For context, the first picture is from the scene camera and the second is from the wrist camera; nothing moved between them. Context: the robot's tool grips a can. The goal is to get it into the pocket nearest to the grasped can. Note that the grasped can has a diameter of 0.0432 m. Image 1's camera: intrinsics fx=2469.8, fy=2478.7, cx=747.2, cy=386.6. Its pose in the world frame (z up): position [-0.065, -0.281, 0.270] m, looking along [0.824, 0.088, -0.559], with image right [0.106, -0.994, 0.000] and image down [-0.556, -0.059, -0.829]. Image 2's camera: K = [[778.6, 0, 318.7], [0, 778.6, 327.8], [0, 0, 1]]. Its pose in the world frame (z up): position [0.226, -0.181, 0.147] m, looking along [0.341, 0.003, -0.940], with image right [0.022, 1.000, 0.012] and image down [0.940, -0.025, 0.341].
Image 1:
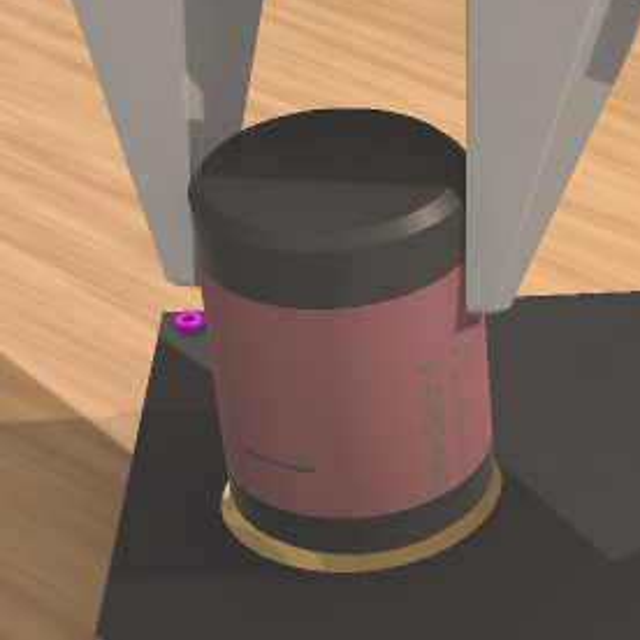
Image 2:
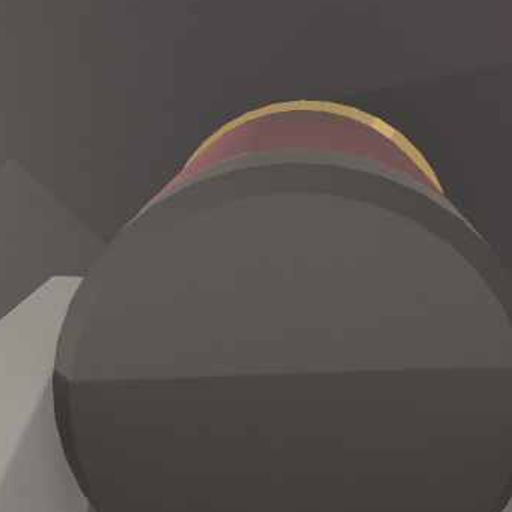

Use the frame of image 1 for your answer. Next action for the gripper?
It's lined up and straight, so push it straight in.
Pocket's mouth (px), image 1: (362, 485)
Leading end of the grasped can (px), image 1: (363, 482)
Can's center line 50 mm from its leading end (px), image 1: (336, 219)
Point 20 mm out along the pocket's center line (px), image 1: (351, 384)
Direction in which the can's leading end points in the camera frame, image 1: [0.00, 0.83, 0.56]
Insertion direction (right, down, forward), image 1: [0.00, 0.83, 0.56]
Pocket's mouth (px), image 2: (307, 252)
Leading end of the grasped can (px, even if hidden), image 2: (304, 250)
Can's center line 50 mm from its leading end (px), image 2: (300, 378)
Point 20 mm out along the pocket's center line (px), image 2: (307, 289)
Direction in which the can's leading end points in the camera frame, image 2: [-0.01, -0.34, 0.94]
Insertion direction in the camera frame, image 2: [-0.01, -0.34, 0.94]
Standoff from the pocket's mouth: 1.1 mm
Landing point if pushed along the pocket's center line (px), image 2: (304, 249)
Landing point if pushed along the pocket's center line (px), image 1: (364, 487)

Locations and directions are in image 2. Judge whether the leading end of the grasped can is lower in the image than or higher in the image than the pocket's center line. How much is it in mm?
Higher, 0.5 mm
